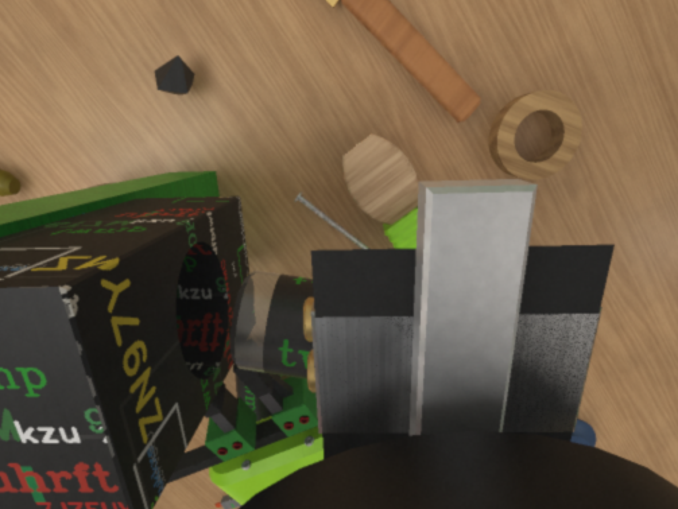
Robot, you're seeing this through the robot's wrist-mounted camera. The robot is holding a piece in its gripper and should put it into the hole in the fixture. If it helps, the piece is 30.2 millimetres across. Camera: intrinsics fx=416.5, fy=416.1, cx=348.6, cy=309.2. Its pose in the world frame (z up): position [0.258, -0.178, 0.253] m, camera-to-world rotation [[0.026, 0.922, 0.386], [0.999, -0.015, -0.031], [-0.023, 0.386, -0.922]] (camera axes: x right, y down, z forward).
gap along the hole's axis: 8.3 mm
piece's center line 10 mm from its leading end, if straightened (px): (275, 317)
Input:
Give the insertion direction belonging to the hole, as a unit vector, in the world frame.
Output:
[0.00, -1.00, 0.00]
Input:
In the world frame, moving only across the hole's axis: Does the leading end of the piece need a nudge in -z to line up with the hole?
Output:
no
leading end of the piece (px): (243, 318)
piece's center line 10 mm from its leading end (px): (275, 323)
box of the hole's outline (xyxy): [175, 242, 228, 379]
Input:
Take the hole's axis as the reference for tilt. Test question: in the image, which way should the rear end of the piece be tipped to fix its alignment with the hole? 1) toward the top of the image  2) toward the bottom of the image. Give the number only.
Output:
1
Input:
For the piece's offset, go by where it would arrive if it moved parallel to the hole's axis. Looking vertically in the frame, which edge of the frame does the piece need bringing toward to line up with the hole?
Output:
The top edge
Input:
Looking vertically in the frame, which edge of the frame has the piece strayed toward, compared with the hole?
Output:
The bottom edge
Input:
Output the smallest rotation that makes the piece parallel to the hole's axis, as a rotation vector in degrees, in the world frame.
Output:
[-1, 0, 10]
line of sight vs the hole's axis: 69°
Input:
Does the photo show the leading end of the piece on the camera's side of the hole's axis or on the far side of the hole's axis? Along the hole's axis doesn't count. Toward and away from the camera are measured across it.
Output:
far side
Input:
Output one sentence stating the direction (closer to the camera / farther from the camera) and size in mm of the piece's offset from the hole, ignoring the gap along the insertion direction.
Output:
The piece is 7.7 mm farther from the camera.
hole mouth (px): (206, 310)
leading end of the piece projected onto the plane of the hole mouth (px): (215, 318)
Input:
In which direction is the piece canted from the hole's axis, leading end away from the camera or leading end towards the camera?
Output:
towards
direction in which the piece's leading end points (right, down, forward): [-0.99, -0.15, -0.02]
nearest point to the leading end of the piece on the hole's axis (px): (235, 310)
